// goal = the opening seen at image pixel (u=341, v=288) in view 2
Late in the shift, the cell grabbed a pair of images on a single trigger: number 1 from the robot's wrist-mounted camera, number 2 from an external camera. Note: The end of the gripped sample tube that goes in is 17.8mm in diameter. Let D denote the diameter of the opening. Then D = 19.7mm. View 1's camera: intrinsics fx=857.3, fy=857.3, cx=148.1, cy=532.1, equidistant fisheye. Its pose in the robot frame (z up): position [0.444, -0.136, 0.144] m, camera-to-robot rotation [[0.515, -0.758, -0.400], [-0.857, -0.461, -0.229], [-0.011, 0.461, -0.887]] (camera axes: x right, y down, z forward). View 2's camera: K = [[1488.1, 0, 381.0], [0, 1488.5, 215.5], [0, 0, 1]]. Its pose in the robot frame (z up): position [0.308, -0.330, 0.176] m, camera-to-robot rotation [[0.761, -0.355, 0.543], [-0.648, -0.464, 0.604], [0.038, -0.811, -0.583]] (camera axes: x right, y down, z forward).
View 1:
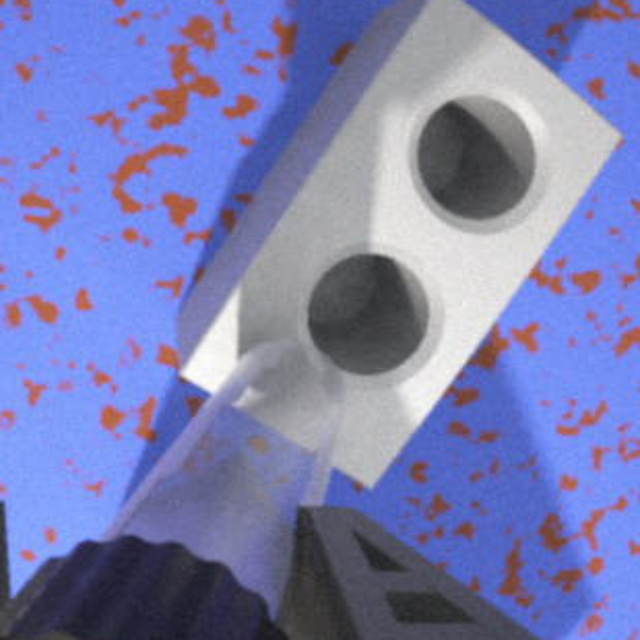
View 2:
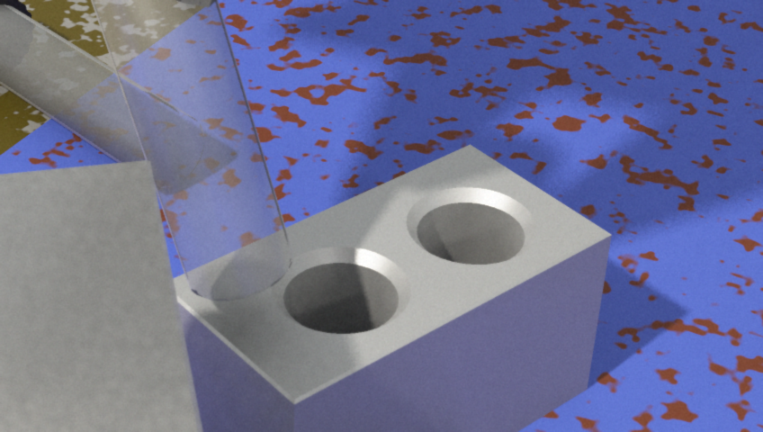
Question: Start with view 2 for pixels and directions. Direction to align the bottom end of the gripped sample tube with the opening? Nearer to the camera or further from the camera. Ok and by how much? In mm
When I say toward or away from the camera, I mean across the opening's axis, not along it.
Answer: Further, 5 mm

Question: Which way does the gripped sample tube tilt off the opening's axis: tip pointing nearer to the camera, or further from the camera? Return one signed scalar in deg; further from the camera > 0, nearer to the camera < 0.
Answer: -7

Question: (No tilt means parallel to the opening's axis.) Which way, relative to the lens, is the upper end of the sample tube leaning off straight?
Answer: Away from the lens

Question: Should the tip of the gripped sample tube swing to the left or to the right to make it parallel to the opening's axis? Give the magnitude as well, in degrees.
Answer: Left, 15°

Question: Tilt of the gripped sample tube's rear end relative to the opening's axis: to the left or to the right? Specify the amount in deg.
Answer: Left, 15°
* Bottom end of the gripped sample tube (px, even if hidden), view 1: (287, 396)
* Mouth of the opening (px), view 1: (372, 318)
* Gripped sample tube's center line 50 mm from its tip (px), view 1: (211, 547)
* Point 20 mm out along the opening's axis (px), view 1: (407, 353)
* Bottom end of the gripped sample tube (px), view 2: (242, 273)
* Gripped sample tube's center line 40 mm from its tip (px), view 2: (171, 52)
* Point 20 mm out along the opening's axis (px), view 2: (344, 192)
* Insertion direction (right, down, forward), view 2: [-0.04, 0.81, 0.58]
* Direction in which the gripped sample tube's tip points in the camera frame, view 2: [0.22, 0.85, 0.48]
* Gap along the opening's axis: 7 mm
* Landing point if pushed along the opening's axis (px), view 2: (243, 307)
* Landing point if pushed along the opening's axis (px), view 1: (281, 382)

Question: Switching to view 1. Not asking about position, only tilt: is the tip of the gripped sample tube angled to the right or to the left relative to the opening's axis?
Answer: Right

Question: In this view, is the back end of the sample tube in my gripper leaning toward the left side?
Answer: Yes
